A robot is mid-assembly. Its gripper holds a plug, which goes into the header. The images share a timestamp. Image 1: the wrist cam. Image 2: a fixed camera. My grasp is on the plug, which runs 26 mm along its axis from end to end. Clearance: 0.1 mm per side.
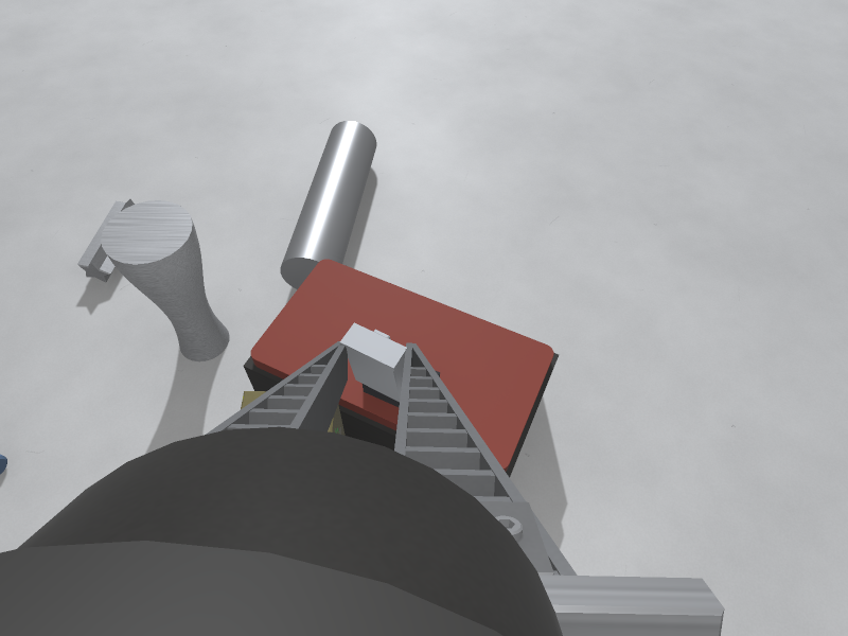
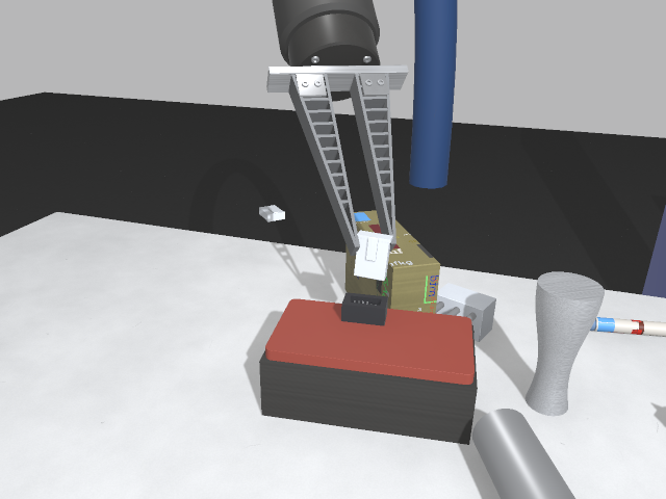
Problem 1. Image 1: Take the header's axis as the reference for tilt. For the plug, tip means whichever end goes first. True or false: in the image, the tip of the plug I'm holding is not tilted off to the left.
True
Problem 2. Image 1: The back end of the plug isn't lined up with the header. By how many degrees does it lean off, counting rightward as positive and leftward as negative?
-5°
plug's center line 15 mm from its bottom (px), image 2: (373, 252)
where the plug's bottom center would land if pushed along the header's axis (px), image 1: (384, 397)
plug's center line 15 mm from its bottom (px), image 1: (377, 361)
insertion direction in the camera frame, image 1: [-0.02, 0.58, 0.82]
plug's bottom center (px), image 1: (383, 382)
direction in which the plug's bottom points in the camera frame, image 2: [-0.09, 0.93, 0.35]
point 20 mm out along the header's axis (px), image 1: (400, 345)
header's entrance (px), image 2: (365, 300)
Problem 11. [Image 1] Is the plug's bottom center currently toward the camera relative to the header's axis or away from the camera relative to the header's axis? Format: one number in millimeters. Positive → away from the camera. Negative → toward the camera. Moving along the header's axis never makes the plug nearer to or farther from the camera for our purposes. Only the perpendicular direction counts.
-8.8
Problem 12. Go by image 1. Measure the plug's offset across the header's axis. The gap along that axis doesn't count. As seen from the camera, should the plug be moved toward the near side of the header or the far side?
far
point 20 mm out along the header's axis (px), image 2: (366, 269)
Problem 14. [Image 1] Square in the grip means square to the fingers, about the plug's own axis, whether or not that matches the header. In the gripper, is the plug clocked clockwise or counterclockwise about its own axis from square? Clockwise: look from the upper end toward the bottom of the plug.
clockwise
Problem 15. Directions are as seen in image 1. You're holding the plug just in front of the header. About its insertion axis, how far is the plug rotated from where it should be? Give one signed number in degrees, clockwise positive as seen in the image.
+4°
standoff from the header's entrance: 10.5 mm
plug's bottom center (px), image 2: (370, 276)
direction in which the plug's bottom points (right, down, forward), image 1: [0.07, 0.55, 0.84]
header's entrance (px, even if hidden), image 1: (400, 374)
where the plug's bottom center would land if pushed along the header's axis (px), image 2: (369, 292)
